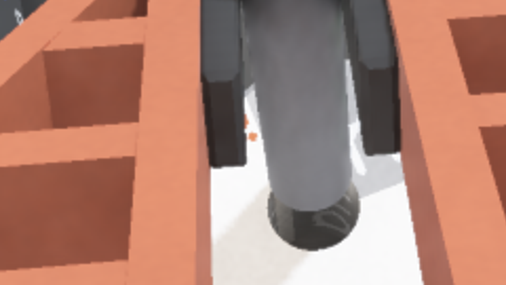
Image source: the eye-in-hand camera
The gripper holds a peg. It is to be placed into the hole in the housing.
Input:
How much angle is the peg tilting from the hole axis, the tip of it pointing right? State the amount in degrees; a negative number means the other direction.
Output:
1
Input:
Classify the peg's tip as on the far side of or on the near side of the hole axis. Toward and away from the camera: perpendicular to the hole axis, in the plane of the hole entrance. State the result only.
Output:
far side
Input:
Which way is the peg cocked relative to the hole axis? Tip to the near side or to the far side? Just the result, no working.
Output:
near side
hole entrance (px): (313, 206)
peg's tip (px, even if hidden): (310, 178)
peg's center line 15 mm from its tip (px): (301, 90)
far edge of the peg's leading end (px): (308, 151)
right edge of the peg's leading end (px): (340, 175)
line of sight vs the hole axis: 22 degrees
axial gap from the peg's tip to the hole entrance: 2.6 mm
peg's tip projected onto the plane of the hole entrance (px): (311, 190)
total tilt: 4 degrees
